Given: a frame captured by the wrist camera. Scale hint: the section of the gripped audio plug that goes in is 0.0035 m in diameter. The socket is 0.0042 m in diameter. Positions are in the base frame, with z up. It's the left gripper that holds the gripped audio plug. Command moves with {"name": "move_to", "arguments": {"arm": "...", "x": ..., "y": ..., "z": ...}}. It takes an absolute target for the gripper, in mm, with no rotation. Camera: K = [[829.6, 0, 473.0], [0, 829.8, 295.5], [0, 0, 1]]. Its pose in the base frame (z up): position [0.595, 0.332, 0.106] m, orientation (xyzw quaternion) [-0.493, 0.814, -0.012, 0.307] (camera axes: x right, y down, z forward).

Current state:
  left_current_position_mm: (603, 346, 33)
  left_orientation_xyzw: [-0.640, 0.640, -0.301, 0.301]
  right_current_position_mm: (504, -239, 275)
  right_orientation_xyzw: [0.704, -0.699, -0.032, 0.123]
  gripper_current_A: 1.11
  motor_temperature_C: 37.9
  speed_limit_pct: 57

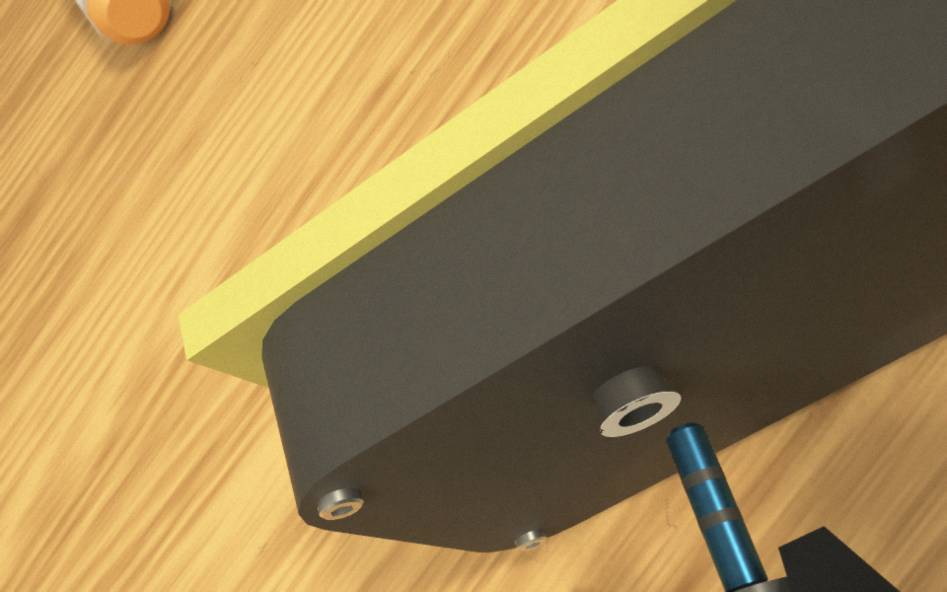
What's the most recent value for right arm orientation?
[0.704, -0.699, -0.032, 0.123]

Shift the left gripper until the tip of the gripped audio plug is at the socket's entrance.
{"name": "move_to", "arguments": {"arm": "left", "x": 606, "y": 349, "z": 34}}

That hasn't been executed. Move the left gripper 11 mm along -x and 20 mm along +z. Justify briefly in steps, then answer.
Now at (603, 346, 33)
Move by (-11, 0, 20)
x: 603 - 11 = 592
y: 346 + 0 = 346
z: 33 + 20 = 53
Final answer: {"name": "move_to", "arguments": {"arm": "left", "x": 592, "y": 346, "z": 53}}
